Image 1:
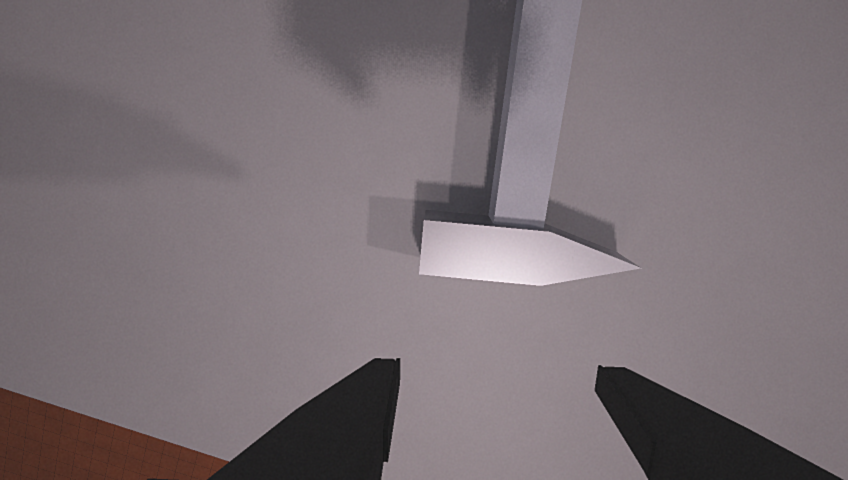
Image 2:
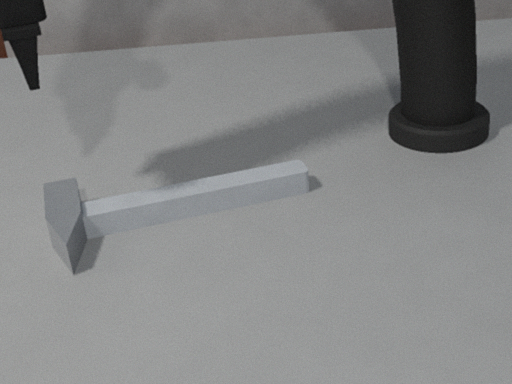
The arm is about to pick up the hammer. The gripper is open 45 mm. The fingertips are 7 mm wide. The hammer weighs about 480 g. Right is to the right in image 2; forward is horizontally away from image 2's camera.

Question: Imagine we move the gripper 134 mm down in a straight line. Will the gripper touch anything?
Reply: Yes.
